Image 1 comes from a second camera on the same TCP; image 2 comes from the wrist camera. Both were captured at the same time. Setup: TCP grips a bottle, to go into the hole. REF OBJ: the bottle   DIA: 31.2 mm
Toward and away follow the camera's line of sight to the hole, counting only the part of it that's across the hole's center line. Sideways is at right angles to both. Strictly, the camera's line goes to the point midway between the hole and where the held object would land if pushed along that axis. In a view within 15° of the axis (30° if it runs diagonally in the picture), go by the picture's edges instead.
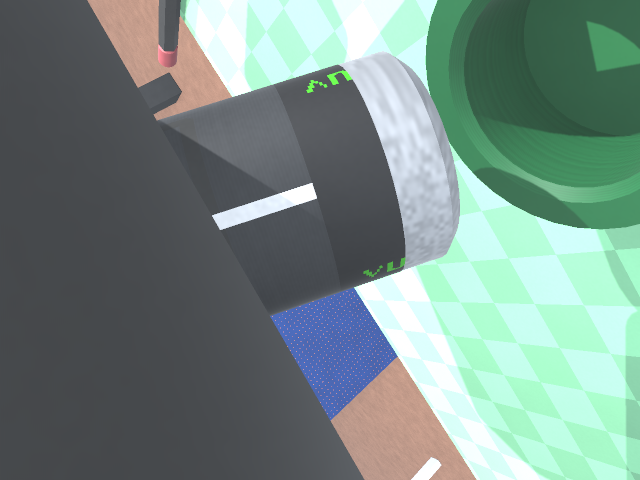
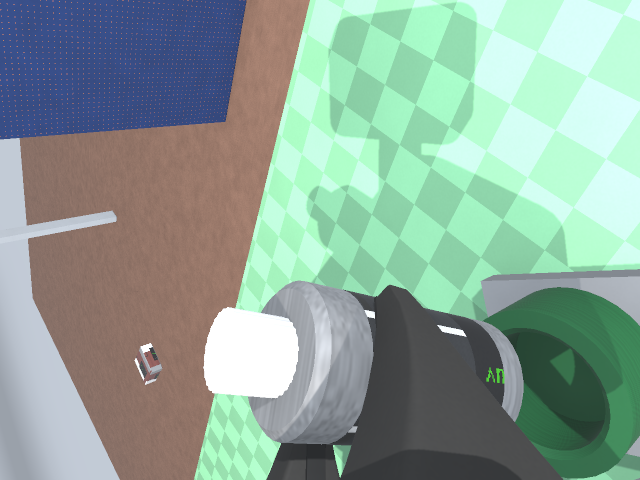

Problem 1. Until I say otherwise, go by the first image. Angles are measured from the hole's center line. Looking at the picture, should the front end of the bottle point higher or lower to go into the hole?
higher
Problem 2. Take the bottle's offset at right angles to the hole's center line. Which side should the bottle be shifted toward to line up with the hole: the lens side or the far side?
the lens side
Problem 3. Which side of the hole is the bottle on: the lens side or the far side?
the far side
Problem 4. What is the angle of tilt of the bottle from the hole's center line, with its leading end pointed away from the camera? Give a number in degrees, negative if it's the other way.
-20
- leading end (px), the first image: (418, 154)
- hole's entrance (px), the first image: (550, 96)
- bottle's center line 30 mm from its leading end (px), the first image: (225, 217)
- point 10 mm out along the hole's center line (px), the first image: (510, 127)
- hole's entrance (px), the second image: (536, 393)
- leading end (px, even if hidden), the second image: (474, 383)
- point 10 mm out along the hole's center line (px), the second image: (517, 409)
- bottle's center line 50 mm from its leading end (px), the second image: (306, 360)
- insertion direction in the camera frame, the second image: [0.75, -0.21, 0.63]
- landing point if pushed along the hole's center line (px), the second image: (510, 358)
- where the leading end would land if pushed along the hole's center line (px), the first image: (488, 102)
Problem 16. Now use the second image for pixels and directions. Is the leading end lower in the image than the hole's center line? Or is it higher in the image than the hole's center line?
higher
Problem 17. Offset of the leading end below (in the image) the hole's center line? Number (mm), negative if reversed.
-11
